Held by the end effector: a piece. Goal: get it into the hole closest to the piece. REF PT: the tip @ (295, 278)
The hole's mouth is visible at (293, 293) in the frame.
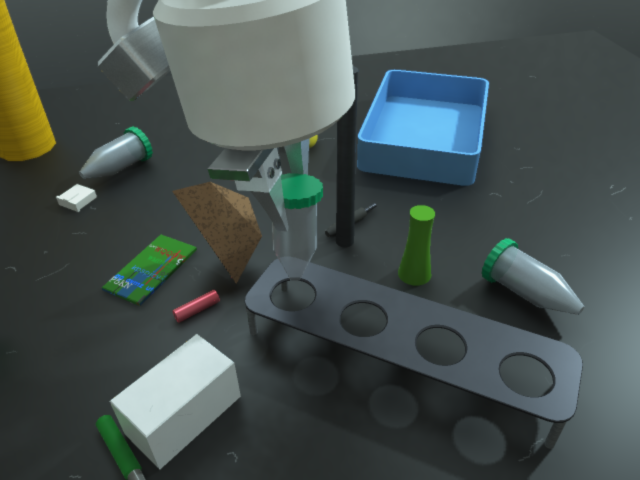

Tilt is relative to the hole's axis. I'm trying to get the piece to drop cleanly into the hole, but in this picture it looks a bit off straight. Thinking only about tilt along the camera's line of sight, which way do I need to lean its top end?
Toward the camera
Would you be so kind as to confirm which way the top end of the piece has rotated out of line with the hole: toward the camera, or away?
Away
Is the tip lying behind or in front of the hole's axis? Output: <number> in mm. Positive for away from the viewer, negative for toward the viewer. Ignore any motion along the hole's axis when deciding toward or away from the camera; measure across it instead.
4
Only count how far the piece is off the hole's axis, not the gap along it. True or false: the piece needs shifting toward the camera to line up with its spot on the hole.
True
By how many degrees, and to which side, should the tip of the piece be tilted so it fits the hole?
2° to the right
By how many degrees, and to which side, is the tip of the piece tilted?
2° to the left
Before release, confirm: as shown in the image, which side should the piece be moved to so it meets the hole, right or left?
Left
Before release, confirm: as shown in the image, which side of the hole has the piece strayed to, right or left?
Right
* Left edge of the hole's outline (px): (270, 295)
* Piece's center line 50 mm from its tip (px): (294, 206)
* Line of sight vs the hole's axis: 44°
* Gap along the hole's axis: 9 mm
